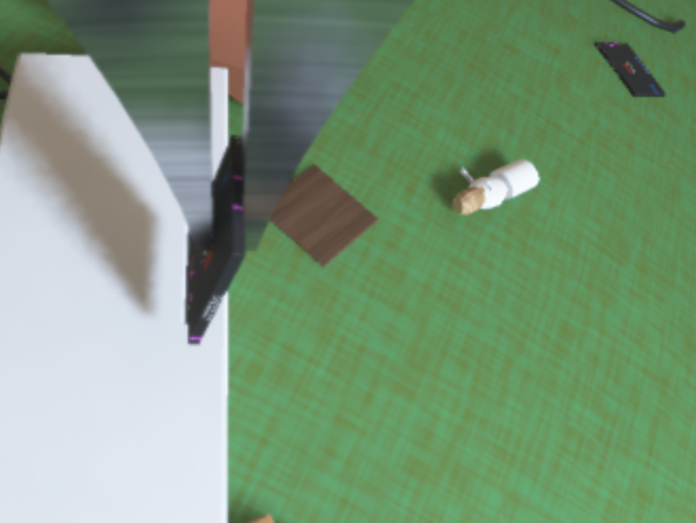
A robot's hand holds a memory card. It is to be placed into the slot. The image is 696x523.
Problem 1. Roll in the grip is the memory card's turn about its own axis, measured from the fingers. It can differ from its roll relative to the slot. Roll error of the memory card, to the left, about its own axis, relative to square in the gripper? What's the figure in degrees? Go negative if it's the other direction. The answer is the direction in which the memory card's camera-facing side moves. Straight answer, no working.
0

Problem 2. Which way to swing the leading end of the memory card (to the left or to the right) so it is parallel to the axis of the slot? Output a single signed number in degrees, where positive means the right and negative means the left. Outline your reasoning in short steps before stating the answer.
Leading end at [194, 289]
30 mm back along its center line: [235, 198]
If it were straight, that would be at [220, 196]
The difference has a component of 14.7 px to the right
At about 6.38 px/mm, that's 14.7 / 6.38 = 2.3 mm
Its top leans asin(2.3 / 30) = 4° that way, so its leading end points to the left
Final answer: 4

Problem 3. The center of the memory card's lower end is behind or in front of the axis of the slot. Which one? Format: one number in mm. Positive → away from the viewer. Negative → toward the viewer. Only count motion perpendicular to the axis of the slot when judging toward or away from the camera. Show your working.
Leading end at [194, 289], slot at [192, 270]
Gap along the axis ≈ 8.1 mm
Pushed straight in, it lands at [188, 309]
Its miss has a component of 37.9 px toward the viewer
Scale that way ≈ 4.18 px/mm
Offset = 37.9 / 4.18 = 9.1 mm
Final answer: -9.1

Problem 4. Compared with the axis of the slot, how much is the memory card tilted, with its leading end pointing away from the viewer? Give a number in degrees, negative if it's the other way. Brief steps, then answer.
Leading end at [194, 289]
30 mm back along its center line: [235, 198]
If it were straight, that would be at [220, 196]
The difference has a component of 2.5 px away from the viewer
At about 4.89 px/mm, that's 2.5 / 4.89 = 0.5 mm
Its top leans asin(0.5 / 30) = 1° that way, so its leading end points toward the viewer
Final answer: -1
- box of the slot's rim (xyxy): [184, 222, 199, 322]
